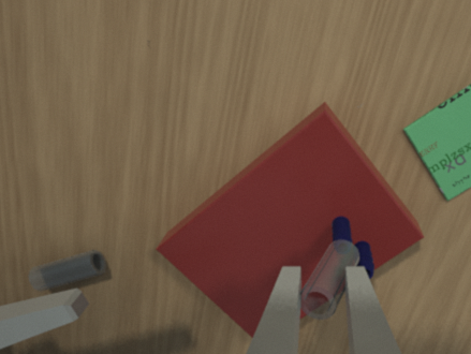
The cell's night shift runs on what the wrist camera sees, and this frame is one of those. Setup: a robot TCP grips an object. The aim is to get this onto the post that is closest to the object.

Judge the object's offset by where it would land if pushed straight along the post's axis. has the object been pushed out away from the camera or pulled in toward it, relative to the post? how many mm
pulled in toward the camera, 1 mm
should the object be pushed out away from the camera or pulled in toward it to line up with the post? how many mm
pushed out away from the camera, 1 mm
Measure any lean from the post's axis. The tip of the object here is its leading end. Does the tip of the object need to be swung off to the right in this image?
No.
